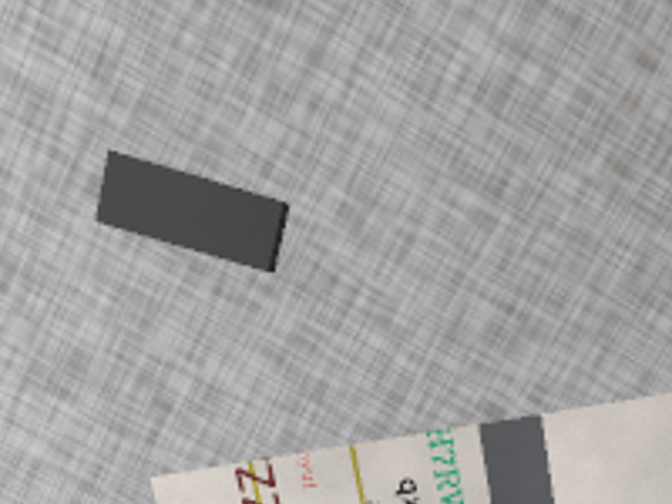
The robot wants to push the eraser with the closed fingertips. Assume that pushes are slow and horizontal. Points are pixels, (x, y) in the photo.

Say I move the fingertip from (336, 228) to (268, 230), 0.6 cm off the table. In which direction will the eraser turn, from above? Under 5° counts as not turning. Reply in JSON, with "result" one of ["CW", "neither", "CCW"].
{"result": "neither"}
